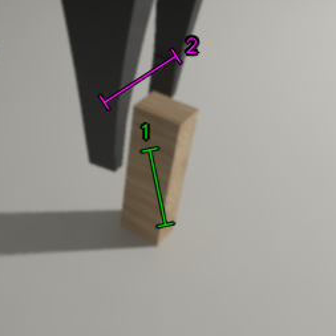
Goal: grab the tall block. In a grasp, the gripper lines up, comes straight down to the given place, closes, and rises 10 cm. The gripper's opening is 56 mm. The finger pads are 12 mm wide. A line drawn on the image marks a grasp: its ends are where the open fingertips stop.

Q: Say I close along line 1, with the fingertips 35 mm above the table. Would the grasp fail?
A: No
